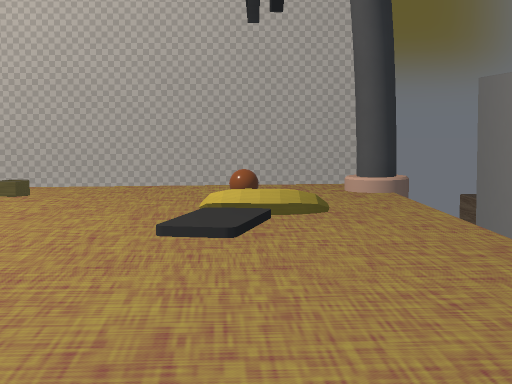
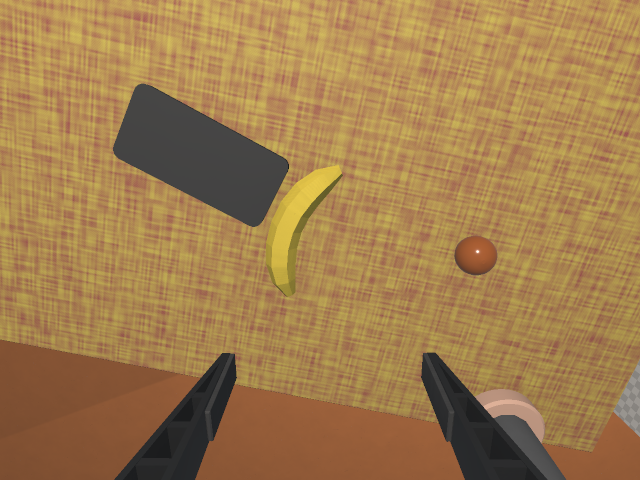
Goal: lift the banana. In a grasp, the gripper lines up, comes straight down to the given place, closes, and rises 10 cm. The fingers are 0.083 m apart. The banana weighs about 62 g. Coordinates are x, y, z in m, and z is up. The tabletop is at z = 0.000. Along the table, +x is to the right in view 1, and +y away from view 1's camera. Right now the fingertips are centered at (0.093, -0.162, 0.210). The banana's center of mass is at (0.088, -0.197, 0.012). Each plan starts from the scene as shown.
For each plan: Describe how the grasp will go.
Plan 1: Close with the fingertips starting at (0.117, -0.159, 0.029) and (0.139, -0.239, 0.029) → The fingers miss it, and close on air.
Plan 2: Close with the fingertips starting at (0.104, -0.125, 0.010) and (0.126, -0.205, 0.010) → A finger hits the banana on the way in.
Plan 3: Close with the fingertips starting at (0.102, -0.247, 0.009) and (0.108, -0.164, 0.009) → It's held firmly, and lifts cleanly.
